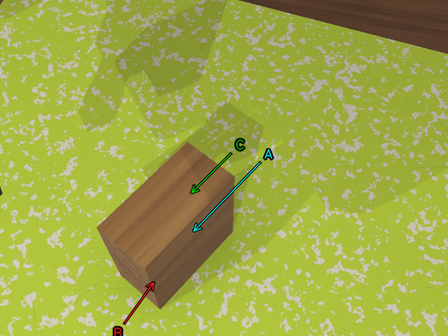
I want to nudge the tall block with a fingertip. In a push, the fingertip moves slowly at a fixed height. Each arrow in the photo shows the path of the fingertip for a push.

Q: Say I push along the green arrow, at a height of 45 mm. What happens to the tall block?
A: It slides along with almost no turn.
